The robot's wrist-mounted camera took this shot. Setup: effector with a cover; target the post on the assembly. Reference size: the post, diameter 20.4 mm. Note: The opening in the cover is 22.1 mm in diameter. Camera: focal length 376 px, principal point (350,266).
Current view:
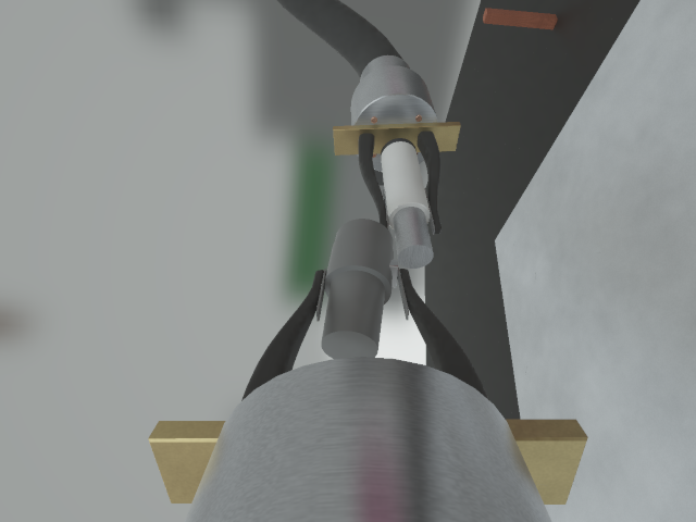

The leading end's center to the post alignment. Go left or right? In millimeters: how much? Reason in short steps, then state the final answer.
Leading end at (364,241), post at (415,257)
Gap along the axis ≈ 2.5 mm
Pushed straight on, it lands at (364,238)
Its miss has a component of 49.0 px left
Scale that way ≈ 1.8 px/mm
Offset = 49.0 / 1.8 = 27.2 mm
Final answer: 27.2 mm right
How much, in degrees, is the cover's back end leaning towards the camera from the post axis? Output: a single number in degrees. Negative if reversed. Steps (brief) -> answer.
Leading end at (364,241)
50 mm back along its center line: (354,315)
If it were straight, that would be at (368,321)
The difference has a component of 6.6 px closer to the camera
At about 1.23 px/mm, that's 6.6 / 1.23 = 5.4 mm
Its back end leans asin(5.4 / 50) = 6° that way, so its leading end points farther from the camera
Final answer: 6
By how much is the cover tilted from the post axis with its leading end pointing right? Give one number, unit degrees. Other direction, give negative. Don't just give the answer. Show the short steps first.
Leading end at (364,241)
50 mm back along its center line: (354,315)
If it were straight, that would be at (368,321)
The difference has a component of 12.8 px left
At about 2.23 px/mm, that's 12.8 / 2.23 = 5.7 mm
Its back end leans asin(5.7 / 50) = 7° that way, so its leading end points right
Final answer: 7
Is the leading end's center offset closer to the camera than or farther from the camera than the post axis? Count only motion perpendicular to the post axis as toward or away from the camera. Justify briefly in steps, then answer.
Leading end at (364,241), post at (415,257)
Gap along the axis ≈ 2.5 mm
Pushed straight on, it lands at (364,238)
Its miss has a component of 24.8 px closer to the camera
Scale that way ≈ 1.22 px/mm
Offset = 24.8 / 1.22 = 20.3 mm
Final answer: closer
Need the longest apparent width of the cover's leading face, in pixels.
58
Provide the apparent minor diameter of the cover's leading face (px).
44
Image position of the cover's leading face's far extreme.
(367,262)
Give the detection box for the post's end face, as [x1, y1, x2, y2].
[397, 244, 433, 268]
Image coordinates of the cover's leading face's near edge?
(360,218)
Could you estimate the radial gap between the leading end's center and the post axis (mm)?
34.0
